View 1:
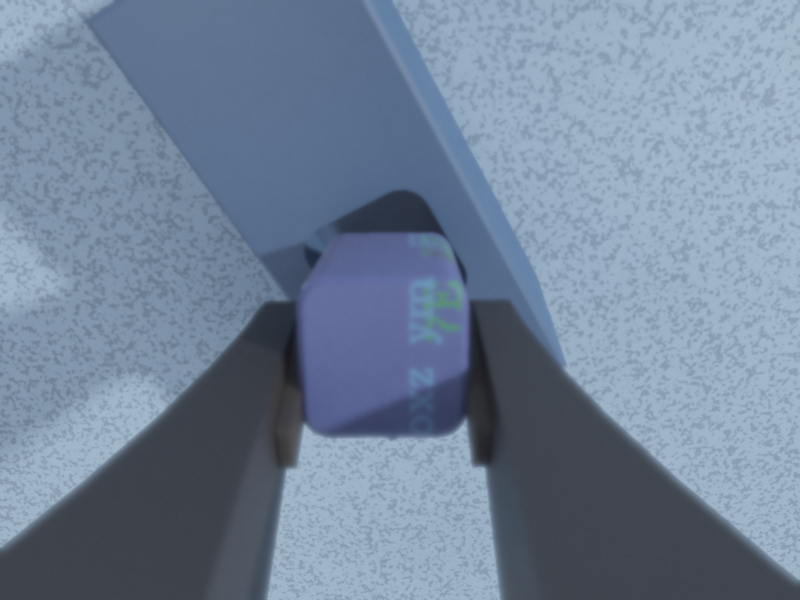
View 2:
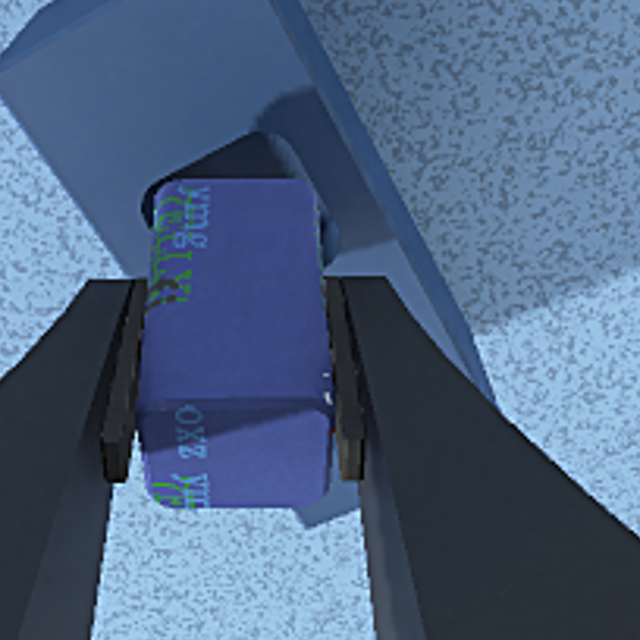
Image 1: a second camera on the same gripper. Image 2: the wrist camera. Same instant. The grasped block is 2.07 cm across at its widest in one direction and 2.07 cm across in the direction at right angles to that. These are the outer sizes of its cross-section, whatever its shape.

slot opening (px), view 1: x=386, y=265
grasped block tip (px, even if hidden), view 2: x=237, y=234
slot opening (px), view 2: x=242, y=226
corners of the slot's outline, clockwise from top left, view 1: x=292, y=242, x=413, y=179, x=477, y=288, x=362, y=342
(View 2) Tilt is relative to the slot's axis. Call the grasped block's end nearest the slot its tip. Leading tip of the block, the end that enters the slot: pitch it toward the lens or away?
Away
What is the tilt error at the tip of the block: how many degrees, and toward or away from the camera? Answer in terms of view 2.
16° toward the camera
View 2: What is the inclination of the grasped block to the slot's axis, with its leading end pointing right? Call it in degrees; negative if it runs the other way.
-1
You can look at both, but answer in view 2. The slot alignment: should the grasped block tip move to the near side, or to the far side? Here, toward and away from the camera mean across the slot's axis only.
far side
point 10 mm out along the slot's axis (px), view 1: x=385, y=294
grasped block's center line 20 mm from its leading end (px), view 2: x=237, y=349
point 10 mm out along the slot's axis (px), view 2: x=241, y=259
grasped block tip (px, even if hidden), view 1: x=389, y=293
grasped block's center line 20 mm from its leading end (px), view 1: x=386, y=326
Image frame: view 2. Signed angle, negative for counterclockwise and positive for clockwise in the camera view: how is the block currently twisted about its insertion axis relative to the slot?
28°
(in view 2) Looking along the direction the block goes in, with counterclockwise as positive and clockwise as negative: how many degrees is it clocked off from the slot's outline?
-28°
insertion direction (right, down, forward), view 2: [0.00, -0.49, 0.87]
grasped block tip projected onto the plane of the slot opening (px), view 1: x=389, y=275
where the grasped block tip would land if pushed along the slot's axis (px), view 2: x=237, y=214
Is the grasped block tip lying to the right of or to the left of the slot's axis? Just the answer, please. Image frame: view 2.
left
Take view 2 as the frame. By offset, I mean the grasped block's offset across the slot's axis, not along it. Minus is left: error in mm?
-0.7 mm
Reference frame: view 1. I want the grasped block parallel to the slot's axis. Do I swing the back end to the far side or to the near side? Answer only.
far side
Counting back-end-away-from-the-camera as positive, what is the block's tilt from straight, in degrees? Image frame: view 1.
-16 degrees
